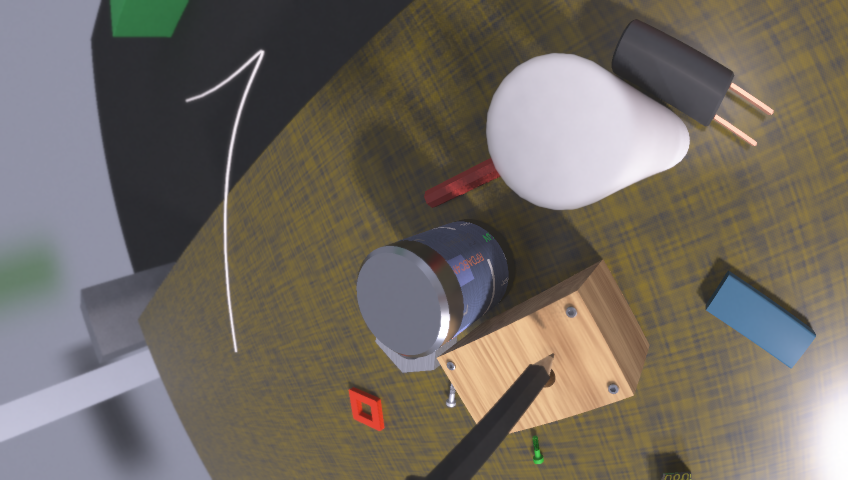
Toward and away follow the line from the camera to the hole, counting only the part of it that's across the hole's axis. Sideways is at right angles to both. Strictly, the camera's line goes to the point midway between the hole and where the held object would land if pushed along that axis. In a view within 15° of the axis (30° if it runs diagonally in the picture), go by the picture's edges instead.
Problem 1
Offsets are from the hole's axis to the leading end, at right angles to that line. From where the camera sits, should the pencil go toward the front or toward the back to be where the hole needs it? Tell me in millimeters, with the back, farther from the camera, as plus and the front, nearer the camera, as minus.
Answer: +15 mm
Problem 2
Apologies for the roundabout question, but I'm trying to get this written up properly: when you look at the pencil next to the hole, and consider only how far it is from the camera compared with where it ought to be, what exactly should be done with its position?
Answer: Move it farther from the camera
